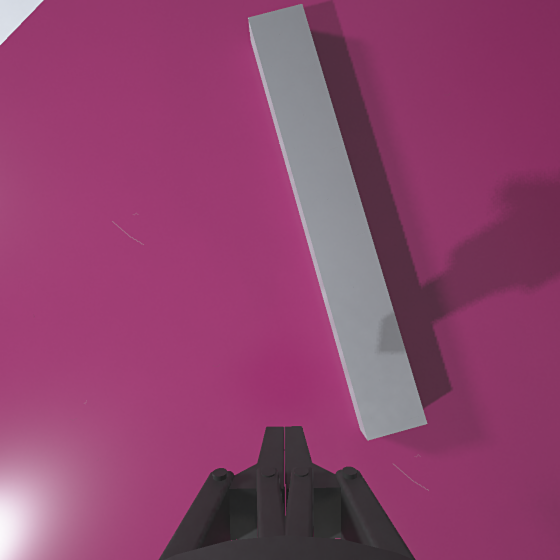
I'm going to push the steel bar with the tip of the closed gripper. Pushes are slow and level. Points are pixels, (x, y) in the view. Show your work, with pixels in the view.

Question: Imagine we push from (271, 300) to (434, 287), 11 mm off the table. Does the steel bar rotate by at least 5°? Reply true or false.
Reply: Center of mass: (330, 214)
Looking along the push, its line passes 49 mm right of the center of mass.
Pushing on the right turns it counterclockwise.
Answer: true
